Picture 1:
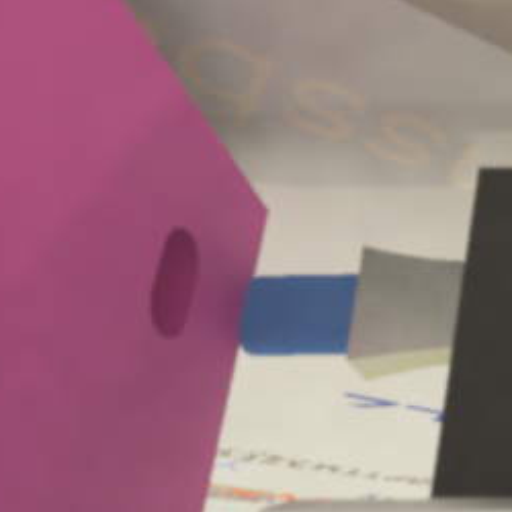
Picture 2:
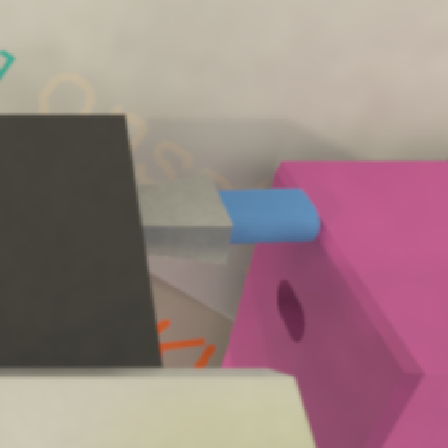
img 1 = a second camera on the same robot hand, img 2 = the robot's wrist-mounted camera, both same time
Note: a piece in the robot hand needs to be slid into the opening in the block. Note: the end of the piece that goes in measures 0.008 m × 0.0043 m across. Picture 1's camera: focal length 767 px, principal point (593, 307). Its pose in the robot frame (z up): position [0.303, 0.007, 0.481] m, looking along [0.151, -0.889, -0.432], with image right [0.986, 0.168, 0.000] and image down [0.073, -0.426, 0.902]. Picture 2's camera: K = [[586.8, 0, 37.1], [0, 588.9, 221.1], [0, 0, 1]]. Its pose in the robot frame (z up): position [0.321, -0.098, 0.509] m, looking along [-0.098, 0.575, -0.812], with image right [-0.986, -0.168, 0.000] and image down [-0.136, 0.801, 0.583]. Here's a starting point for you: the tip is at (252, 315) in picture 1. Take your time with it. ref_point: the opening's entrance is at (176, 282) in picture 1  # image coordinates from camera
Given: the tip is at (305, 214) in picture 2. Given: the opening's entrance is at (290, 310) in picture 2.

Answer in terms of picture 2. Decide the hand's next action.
Move the piece 11.9 mm down in the image and 5.8 mm away from the camera. Then push it straight in.

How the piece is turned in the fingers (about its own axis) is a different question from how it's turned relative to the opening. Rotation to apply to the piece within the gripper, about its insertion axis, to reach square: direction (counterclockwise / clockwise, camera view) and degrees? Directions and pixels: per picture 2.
clockwise, 15°

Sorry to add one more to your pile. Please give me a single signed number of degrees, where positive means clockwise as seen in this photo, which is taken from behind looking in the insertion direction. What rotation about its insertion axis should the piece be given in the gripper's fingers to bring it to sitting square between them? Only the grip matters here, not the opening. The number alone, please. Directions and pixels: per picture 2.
15
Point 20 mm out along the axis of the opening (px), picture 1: (431, 282)
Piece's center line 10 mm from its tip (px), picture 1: (356, 313)
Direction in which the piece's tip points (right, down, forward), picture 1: [-1.00, 0.02, 0.04]
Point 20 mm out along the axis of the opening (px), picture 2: (135, 310)
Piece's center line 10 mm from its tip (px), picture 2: (222, 216)
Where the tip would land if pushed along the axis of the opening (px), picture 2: (307, 214)
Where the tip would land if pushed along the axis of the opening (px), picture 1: (250, 315)

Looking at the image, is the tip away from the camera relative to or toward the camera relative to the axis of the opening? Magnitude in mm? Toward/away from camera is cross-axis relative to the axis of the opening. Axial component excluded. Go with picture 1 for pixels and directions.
13.0 mm away

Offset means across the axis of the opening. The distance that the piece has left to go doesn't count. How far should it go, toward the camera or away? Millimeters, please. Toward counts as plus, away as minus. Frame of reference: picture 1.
+13.0 mm
